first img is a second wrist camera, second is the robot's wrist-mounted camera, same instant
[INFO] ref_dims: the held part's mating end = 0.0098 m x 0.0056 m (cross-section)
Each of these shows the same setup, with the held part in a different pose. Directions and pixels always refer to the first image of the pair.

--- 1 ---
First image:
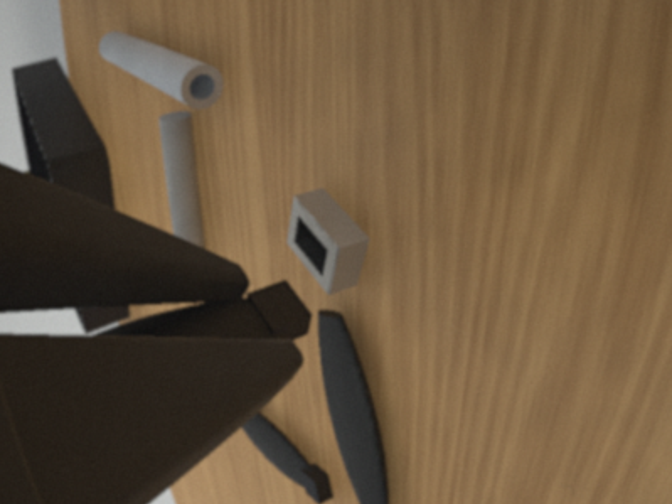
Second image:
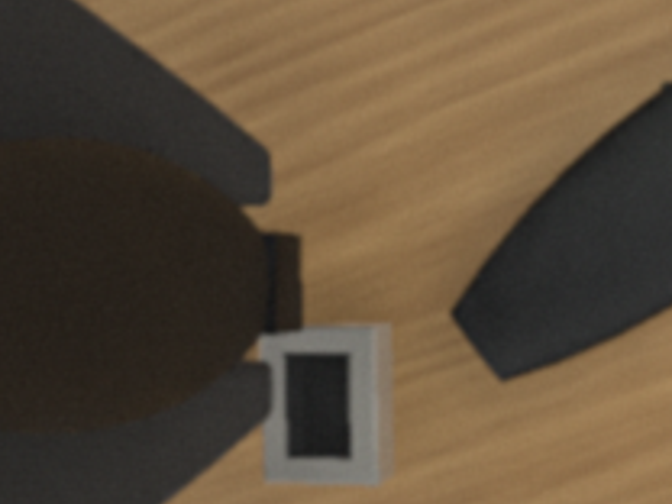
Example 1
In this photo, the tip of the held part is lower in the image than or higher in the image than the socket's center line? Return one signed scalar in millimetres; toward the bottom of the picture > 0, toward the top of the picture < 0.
10.6
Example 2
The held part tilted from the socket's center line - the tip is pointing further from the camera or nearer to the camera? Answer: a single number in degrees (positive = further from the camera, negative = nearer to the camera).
0
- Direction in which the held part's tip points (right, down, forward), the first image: [0.79, -0.35, 0.51]
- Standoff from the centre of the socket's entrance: 11.3 mm

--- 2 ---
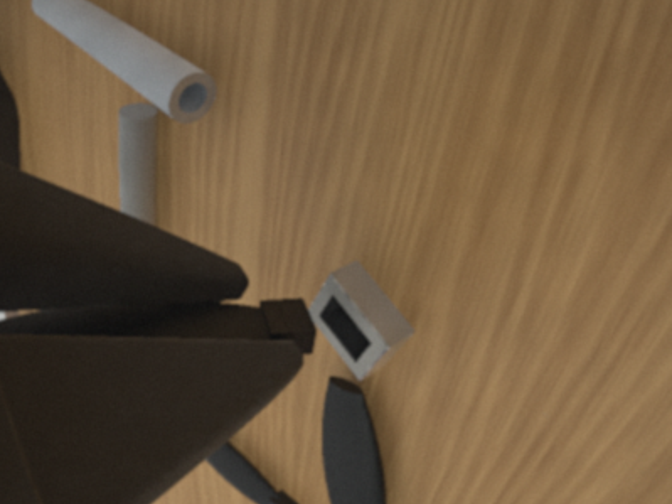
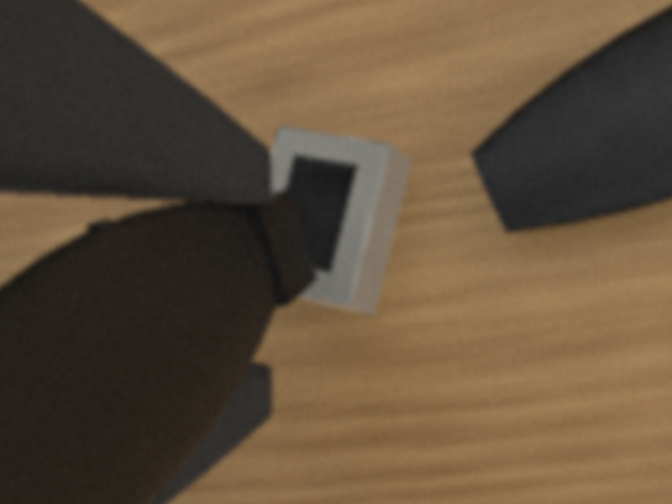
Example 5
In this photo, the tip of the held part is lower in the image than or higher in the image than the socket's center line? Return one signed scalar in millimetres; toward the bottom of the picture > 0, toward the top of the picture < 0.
-3.9
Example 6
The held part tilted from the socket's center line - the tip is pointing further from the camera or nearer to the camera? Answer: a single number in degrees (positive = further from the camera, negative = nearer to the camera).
-15
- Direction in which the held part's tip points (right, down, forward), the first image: [0.91, -0.07, 0.40]
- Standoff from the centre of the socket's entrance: 6.0 mm

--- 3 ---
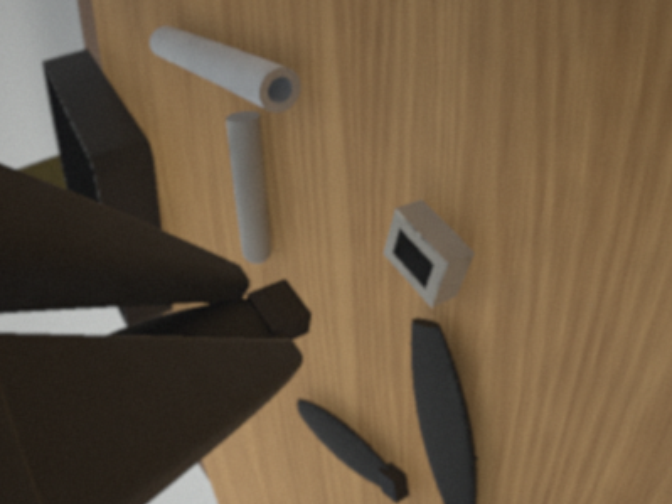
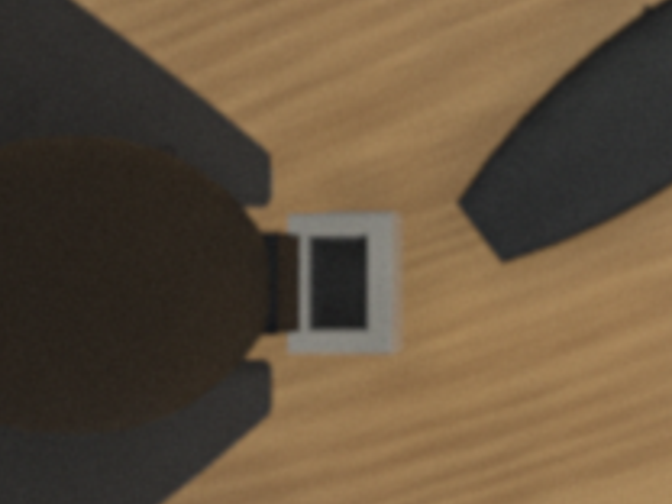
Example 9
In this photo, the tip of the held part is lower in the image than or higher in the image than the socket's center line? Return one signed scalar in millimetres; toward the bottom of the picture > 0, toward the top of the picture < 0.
0.0
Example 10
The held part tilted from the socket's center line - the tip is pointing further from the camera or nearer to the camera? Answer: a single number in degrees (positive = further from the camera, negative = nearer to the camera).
0
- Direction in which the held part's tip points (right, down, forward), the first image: [0.80, -0.38, 0.47]
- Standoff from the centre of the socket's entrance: 27.9 mm

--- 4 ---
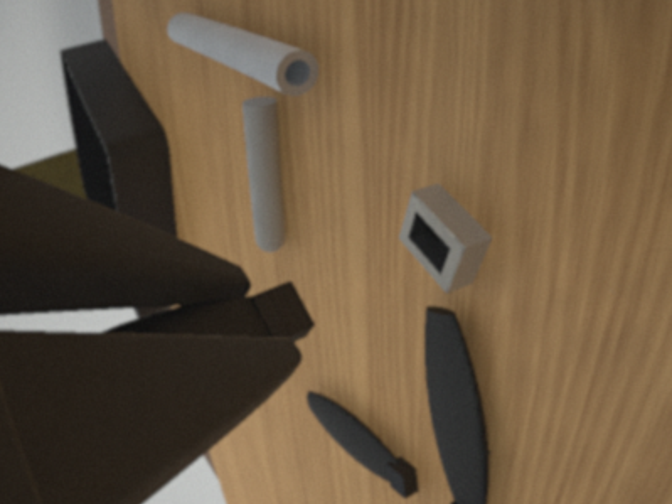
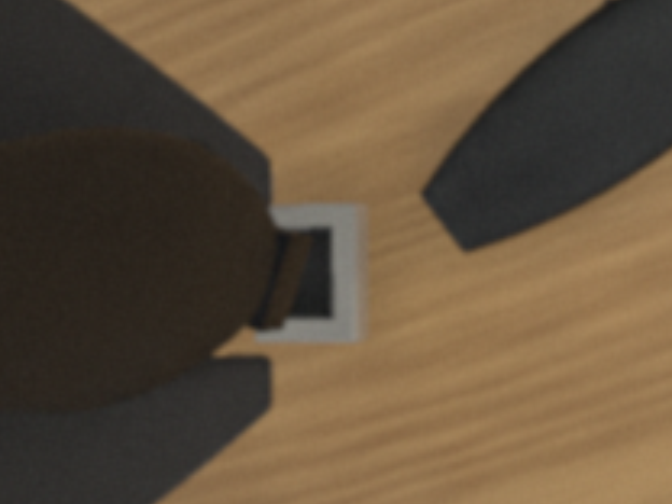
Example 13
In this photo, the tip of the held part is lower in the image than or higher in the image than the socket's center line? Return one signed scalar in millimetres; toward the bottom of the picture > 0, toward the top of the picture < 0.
3.4
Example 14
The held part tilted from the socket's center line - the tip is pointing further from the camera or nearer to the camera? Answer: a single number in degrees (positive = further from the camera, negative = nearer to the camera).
1
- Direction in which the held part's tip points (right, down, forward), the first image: [0.80, -0.38, 0.47]
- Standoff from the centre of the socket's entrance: 29.8 mm

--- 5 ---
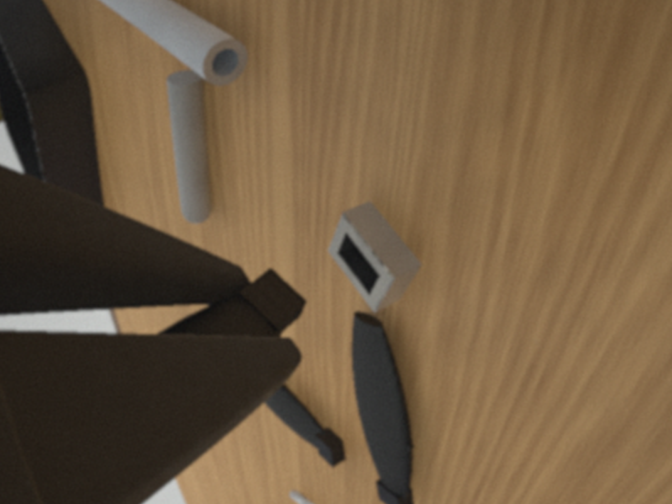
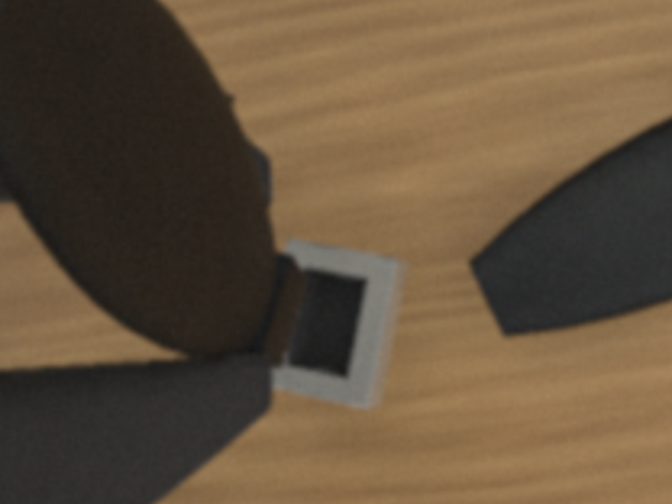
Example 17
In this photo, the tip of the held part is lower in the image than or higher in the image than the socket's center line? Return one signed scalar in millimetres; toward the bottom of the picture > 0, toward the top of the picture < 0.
-1.2
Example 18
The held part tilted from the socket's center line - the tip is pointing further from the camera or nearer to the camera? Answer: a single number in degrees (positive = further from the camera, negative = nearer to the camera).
6
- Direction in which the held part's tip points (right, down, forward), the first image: [0.60, -0.60, 0.52]
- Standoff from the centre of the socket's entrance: 17.5 mm
